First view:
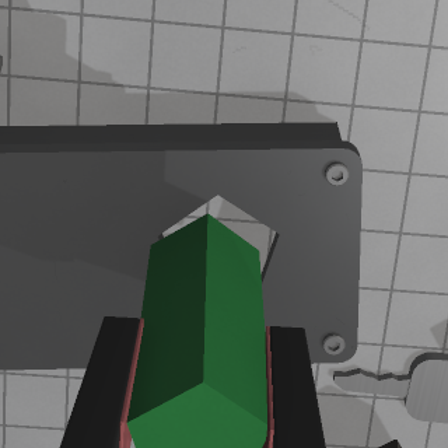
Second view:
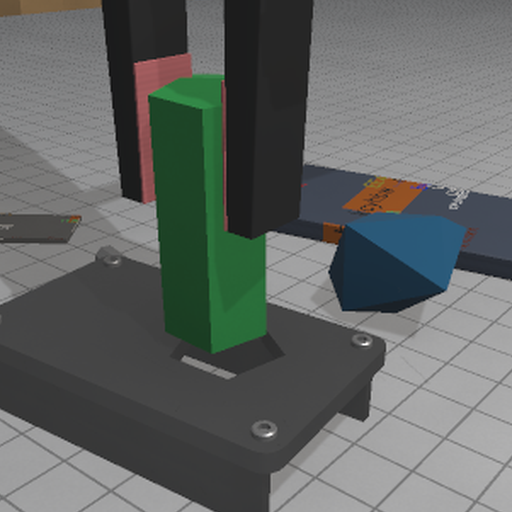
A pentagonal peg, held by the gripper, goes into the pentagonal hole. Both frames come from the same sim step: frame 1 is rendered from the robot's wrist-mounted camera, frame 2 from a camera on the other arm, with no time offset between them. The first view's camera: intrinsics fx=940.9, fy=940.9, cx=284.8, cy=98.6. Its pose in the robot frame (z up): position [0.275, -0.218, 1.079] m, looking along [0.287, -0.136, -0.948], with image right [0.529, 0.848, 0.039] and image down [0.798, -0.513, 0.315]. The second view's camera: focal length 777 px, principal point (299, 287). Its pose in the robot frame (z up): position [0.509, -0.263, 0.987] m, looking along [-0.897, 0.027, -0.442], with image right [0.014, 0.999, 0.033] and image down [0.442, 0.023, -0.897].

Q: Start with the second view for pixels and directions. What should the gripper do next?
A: Swing the pentagonal peg's back end 3° further from the camera, pivoting on its tip. Turn it 5° anticlockwise, as seen from its back end. Shift the pentagonal peg 2.3 mm to the right and 2.0 mm nearer to the camera. Then push it straight in.
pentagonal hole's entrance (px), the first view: (219, 253)
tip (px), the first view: (204, 263)
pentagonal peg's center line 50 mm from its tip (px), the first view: (199, 425)
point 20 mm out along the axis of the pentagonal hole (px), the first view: (216, 300)
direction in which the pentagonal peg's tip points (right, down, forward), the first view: [-0.06, -0.37, 0.93]
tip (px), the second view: (217, 324)
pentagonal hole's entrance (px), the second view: (227, 346)
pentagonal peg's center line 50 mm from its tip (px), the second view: (210, 112)
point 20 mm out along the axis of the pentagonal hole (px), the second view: (226, 268)
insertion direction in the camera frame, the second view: [-0.03, 0.90, 0.44]
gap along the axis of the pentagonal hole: 4.8 mm
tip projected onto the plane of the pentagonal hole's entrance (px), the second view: (217, 342)
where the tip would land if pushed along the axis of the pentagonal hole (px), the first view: (205, 252)
